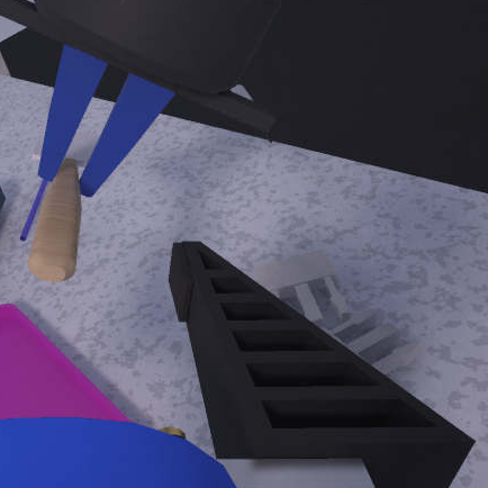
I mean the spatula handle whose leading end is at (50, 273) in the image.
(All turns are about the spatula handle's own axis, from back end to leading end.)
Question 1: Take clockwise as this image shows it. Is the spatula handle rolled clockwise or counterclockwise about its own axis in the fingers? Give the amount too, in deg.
counterclockwise, 15.5°
